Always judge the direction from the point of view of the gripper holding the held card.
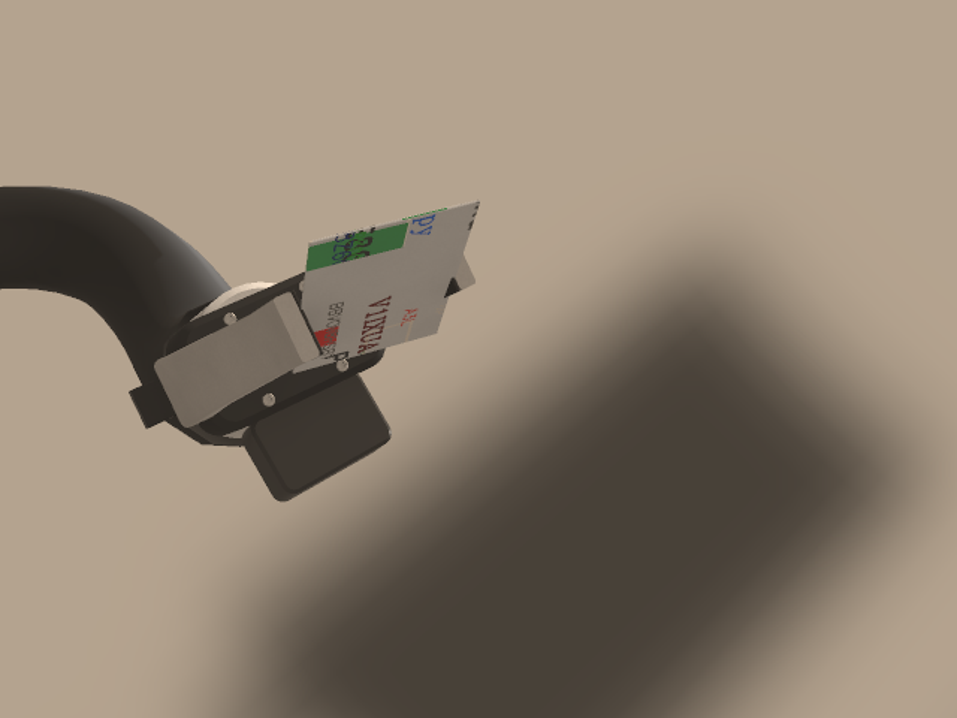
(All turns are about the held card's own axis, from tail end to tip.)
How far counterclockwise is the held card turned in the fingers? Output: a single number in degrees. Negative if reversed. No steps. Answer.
10.7
